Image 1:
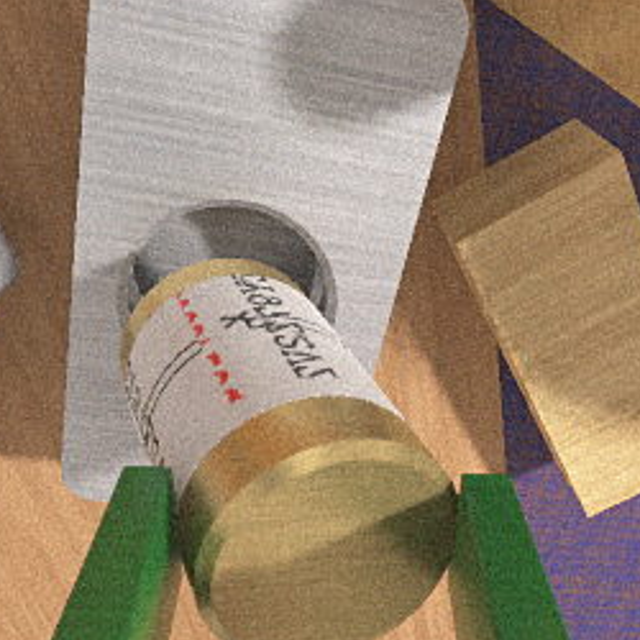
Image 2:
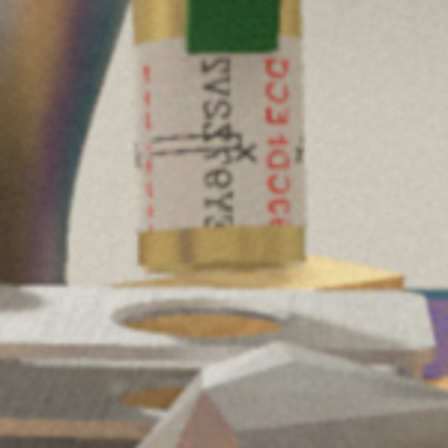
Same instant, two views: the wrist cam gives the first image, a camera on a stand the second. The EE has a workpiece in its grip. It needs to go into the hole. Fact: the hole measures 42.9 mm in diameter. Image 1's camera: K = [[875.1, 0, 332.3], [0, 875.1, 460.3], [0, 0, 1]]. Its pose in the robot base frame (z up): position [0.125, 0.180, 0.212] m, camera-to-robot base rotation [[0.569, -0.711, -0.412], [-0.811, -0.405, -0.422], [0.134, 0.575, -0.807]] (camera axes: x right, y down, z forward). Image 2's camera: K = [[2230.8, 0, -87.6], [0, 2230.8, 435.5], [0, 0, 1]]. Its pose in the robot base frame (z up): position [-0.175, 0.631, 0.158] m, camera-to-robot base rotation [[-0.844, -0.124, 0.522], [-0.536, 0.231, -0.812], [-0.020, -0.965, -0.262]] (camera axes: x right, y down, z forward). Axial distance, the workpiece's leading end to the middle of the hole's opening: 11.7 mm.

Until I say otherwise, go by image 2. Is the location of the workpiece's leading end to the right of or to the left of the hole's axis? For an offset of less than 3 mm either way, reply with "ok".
right
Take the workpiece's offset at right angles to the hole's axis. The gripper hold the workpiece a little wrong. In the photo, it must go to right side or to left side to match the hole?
Left side
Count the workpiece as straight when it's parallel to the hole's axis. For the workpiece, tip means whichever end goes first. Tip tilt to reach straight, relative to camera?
12° away from the camera.
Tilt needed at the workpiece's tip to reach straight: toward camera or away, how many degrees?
Away, 12°
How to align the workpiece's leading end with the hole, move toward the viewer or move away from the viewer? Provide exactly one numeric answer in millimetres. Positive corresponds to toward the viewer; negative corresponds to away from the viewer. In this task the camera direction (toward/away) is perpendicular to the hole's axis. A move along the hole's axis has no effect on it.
-2
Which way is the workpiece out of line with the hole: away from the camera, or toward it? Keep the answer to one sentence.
It is out of line toward the camera.
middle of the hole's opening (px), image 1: (229, 307)
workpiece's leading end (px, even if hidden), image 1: (220, 351)
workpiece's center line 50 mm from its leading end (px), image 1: (295, 490)
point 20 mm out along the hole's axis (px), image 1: (233, 351)
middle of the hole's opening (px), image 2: (202, 316)
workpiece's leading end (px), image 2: (221, 272)
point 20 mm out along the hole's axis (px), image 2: (204, 237)
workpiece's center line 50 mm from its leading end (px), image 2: (217, 69)
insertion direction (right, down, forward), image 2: [0.02, 0.96, 0.26]
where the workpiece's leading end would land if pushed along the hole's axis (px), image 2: (221, 318)
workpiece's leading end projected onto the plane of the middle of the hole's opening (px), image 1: (218, 325)
